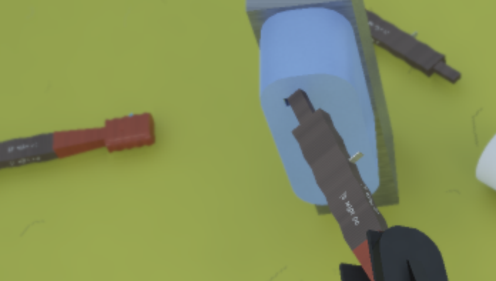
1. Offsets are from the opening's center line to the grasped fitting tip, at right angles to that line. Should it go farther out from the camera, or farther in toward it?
Farther out from the camera, 3.1 mm.

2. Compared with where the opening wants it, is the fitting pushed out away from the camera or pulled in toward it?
Pulled in

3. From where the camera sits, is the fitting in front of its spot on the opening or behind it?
in front

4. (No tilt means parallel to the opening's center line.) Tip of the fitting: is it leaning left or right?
Left.

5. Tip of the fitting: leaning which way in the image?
Left

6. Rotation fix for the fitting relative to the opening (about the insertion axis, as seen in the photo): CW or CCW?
CW

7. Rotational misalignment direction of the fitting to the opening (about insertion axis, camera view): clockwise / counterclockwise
counterclockwise
